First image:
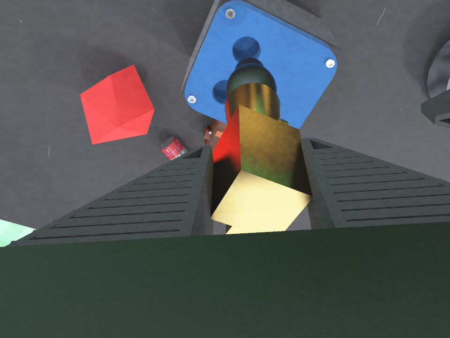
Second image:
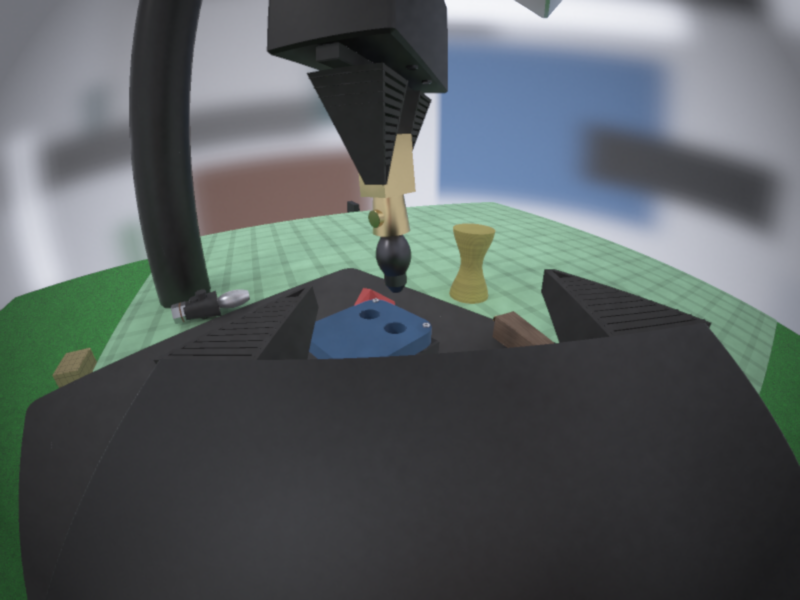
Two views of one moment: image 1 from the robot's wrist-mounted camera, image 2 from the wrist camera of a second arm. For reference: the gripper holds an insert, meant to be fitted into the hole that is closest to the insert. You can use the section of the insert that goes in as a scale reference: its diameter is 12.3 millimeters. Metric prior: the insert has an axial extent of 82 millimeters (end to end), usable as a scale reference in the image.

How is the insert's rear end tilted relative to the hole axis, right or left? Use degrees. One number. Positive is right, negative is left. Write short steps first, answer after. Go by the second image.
Tip at (396, 290)
50 mm back along its center line: (388, 199)
If it were straight, that would be at (396, 199)
The difference has a component of 7.4 px left
At about 2.01 px/mm, that's 7.4 / 2.01 = 3.7 mm
Its rear end leans asin(3.7 / 50) = 4° that way, so its tip points right
Final answer: -4
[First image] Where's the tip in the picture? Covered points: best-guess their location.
(249, 66)
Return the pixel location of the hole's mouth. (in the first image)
(246, 50)
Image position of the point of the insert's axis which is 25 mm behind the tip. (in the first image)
(251, 96)
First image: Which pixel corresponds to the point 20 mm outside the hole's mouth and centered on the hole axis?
(247, 66)
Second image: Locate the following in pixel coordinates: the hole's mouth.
(395, 327)
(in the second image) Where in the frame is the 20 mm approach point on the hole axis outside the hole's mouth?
(394, 297)
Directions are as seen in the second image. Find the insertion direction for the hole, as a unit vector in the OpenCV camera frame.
[0.00, 0.89, 0.45]
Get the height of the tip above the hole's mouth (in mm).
24.4
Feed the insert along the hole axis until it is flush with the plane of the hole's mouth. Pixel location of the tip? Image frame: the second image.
(396, 328)
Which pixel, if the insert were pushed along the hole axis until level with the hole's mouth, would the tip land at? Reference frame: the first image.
(248, 47)
